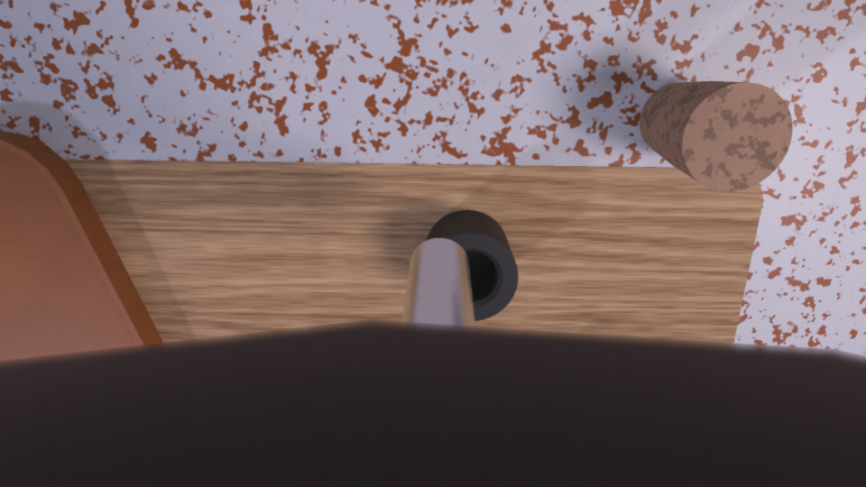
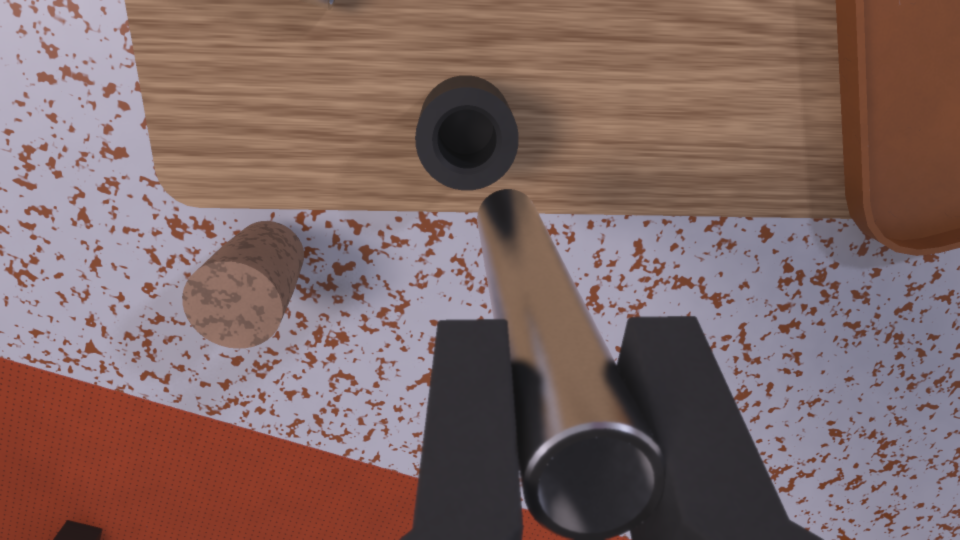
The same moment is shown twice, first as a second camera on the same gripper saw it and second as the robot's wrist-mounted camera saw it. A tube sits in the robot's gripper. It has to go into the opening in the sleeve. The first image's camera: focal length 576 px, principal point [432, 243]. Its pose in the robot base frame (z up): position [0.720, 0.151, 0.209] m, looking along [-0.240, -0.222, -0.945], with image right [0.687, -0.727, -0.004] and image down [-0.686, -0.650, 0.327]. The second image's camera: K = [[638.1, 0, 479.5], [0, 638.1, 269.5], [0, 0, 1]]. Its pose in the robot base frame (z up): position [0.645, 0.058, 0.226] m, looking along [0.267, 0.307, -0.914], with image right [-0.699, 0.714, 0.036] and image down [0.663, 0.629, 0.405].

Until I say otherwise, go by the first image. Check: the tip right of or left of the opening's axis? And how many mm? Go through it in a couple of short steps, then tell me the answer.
Tip at [439, 265], opening at [470, 278]
Gap along the axis ≈ 27.9 mm
Pushed straight in, it lands at [438, 234]
Its miss has a component of 27.8 px left
Scale that way ≈ 3.0 px/mm
Offset = 27.8 / 3.0 = 9.3 mm
Final answer: 9.3 mm left

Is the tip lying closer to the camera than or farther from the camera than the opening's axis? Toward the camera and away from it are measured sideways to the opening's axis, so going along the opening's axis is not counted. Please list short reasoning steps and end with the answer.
The first image: tip at [439, 265], opening at [470, 278]
The second image: tip at [507, 218], opening at [467, 140]
Let g be the gap along the axis, d the offset away from the first image's camera, and s the offset to the right in the first image
s ≈ -9.3 mm
In the first image it looks -5.0 mm out along the axis: 0.39 g + 0.92 d + 0.06 s = -5.0
In the second image it looks 22.2 mm out along the axis: 0.22 g - 0.98 d + 0.01 s = 22.2
Solving: g = 27.6 mm, d = -16.5 mm
Final answer: Closer

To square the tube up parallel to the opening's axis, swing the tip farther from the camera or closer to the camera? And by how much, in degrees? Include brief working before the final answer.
If it were straight, the tube would be seen about 21° from end-on
It's seen about 25° from end-on
Its rear end leans 25 - 21 = 4° farther from the camera, so its tip points closer to the camera
Final answer: 4° farther
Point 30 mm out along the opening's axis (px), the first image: [476, 318]
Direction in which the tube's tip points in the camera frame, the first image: [0.02, -0.38, 0.92]
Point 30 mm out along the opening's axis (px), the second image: [469, 165]
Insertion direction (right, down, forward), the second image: [-0.04, -0.41, 0.91]
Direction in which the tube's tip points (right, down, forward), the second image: [-0.05, -0.35, 0.94]
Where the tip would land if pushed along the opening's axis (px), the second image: [500, 189]

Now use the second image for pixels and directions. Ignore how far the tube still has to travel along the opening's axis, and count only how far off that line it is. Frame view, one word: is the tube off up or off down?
down

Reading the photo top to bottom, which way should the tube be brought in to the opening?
Toward the top
